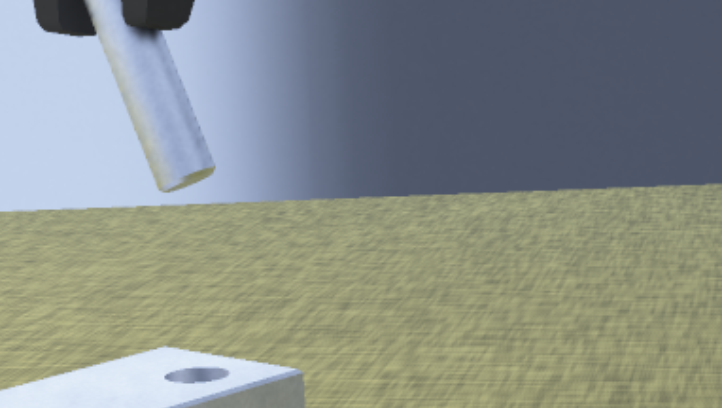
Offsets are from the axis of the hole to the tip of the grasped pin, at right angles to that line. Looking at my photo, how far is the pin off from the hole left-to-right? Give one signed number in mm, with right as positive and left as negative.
+0.7 mm
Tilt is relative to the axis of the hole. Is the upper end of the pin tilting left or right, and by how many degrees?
Left, 17 degrees
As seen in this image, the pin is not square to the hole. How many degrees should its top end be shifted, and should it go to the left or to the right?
17 degrees, to the right
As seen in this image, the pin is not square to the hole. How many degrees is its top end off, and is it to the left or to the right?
17 degrees, to the left
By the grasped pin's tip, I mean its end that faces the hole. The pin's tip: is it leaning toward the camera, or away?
toward
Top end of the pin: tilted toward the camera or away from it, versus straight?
Away
